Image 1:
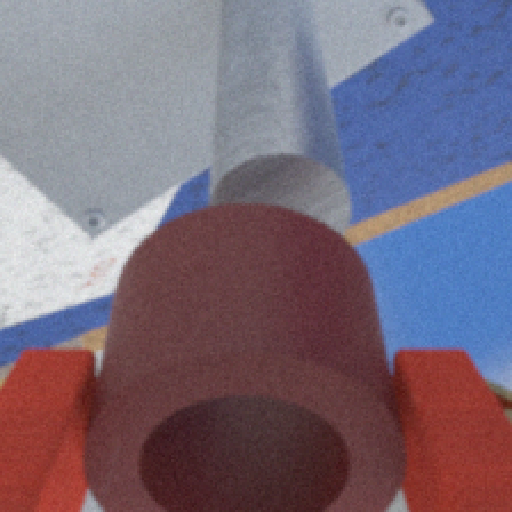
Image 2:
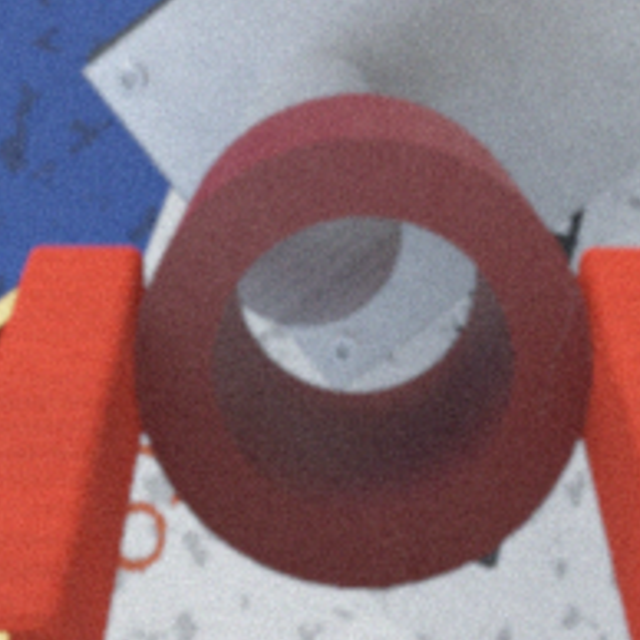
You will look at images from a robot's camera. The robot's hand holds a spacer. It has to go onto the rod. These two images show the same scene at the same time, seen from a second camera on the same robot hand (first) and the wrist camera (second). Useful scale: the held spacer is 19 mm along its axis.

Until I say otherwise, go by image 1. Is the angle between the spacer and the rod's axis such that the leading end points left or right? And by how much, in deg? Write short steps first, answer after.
Leading end at (244, 304)
10 mm back along its center line: (244, 381)
If it were straight, that would be at (244, 381)
The difference has a component of 0.0 px right
At about 9.9 px/mm, that's 0.0 / 9.9 = 0.0 mm
Its rear end leans asin(0.0 / 10) = 0° that way
Answer: 0°
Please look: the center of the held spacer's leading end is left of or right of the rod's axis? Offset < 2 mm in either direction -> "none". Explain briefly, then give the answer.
Leading end at (244, 304), rod at (279, 212)
Gap along the axis ≈ 14.9 mm
Pushed straight on, it lands at (244, 215)
Its miss has a component of 35.1 px left
Scale that way ≈ 7.69 px/mm
Offset = 35.1 / 7.69 = 4.6 mm
Answer: left
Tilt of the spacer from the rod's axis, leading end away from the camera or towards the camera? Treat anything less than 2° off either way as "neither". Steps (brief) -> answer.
If it were straight, the spacer would be seen about 46° from end-on
It's seen about 46° from end-on
Its rear end leans 46 - 46 = 0°
Answer: neither
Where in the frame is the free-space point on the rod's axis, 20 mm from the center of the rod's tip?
(287, 338)
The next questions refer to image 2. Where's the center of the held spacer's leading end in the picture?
(356, 274)
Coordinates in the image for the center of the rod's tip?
(304, 229)
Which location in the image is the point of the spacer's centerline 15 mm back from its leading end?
(361, 343)
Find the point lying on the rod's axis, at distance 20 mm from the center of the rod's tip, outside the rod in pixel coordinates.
(297, 300)
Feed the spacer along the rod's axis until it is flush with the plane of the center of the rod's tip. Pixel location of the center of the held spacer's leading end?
(352, 224)
